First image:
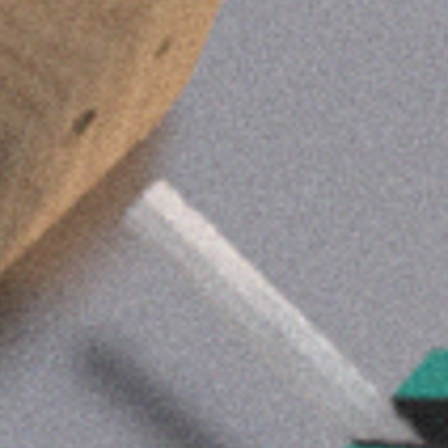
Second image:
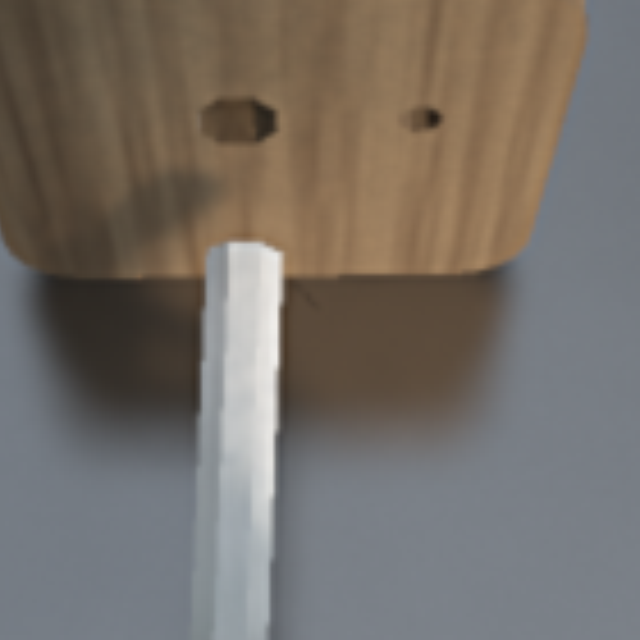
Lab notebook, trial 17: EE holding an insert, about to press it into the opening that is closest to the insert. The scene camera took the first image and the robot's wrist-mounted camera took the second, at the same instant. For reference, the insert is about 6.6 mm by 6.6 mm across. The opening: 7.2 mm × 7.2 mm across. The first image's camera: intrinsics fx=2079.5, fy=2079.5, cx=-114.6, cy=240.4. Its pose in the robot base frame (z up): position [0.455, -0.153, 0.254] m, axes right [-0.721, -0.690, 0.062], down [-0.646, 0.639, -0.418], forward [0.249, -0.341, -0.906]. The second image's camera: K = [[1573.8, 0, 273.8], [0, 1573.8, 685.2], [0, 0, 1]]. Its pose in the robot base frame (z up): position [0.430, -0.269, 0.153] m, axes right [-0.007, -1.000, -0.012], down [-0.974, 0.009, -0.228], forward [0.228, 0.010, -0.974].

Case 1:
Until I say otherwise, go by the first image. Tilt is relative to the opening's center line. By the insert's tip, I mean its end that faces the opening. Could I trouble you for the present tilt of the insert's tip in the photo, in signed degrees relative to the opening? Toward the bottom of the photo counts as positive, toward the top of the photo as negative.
-4.0°
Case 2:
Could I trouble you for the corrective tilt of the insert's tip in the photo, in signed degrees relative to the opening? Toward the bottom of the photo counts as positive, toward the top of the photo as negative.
+4.0°
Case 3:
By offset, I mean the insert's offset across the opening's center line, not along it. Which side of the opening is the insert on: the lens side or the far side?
the far side
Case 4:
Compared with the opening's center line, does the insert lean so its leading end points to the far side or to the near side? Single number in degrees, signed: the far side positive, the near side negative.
-2.7
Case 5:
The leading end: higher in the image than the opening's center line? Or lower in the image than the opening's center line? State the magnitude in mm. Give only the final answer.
1 mm lower
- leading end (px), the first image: (141, 200)
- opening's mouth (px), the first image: (76, 131)
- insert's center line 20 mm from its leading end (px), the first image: (258, 314)
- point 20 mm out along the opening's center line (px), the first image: (199, 236)
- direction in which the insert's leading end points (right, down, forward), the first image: [-0.69, -0.70, 0.20]
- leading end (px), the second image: (243, 256)
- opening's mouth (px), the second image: (237, 122)
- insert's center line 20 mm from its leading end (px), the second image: (235, 472)
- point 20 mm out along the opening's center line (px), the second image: (237, 330)
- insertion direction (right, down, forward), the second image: [-0.01, -0.97, 0.23]
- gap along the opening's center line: 11 mm
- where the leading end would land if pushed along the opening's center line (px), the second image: (243, 144)
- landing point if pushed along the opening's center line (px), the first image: (74, 142)
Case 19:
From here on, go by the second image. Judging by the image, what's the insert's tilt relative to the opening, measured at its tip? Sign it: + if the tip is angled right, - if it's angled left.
2.3°
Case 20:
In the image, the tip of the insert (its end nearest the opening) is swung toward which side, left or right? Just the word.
right
